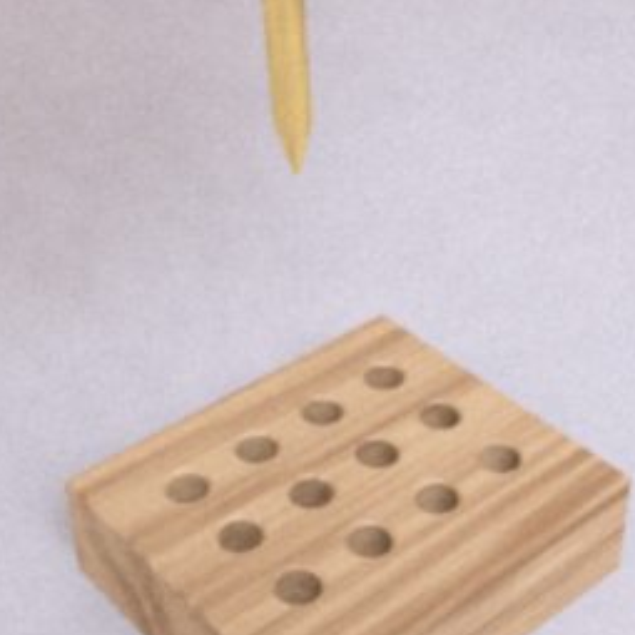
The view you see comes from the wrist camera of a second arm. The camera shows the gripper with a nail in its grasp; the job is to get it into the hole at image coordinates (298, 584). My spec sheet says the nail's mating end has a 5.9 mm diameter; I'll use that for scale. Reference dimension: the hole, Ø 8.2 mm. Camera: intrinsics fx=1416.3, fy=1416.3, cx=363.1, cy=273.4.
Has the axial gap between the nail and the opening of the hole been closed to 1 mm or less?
No
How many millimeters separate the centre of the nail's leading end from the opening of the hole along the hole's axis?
76.9 mm
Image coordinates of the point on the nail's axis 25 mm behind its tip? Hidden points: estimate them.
(284, 14)
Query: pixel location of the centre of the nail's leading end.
(297, 173)
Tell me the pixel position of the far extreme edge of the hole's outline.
(297, 566)
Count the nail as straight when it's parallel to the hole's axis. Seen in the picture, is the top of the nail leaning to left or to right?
left
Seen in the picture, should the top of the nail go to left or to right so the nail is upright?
right
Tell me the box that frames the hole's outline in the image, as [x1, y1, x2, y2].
[274, 566, 321, 602]
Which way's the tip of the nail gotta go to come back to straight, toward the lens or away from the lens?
Away
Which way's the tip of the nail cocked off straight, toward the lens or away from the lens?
Toward
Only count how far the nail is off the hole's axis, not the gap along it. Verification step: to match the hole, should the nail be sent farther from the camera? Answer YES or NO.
NO
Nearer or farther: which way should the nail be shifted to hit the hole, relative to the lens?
Nearer
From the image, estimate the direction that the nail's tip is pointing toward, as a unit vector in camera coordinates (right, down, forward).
[0.05, 0.85, 0.52]
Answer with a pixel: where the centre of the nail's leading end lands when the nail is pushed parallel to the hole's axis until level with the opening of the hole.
(311, 545)
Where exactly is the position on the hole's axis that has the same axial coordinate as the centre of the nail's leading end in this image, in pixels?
(281, 207)
